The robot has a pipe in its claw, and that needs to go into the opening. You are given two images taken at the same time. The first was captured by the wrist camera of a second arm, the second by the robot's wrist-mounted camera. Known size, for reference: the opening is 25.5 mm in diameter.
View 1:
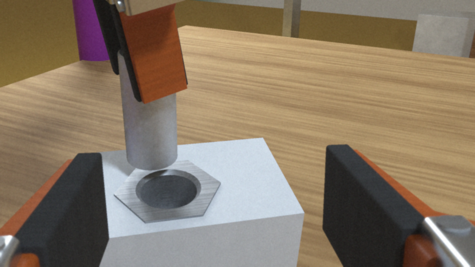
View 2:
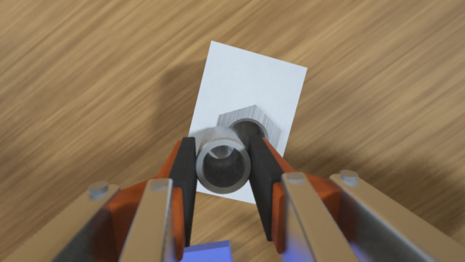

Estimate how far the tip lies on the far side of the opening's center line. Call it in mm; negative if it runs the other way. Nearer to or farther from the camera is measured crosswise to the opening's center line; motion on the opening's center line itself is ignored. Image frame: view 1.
16.0
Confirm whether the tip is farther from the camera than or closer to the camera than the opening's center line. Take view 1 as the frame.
farther
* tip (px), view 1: (152, 156)
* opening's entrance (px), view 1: (168, 187)
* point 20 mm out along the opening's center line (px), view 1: (167, 150)
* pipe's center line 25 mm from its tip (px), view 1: (149, 108)
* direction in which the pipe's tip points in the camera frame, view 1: [-0.04, 0.86, 0.51]
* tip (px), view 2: (220, 144)
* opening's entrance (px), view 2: (246, 140)
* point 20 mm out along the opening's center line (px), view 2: (251, 146)
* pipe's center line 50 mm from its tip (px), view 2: (223, 165)
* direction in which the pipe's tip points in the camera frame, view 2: [-0.08, -0.10, 0.99]
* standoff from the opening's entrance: 7.1 mm
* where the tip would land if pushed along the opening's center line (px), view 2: (219, 142)
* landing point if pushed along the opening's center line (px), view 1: (153, 168)
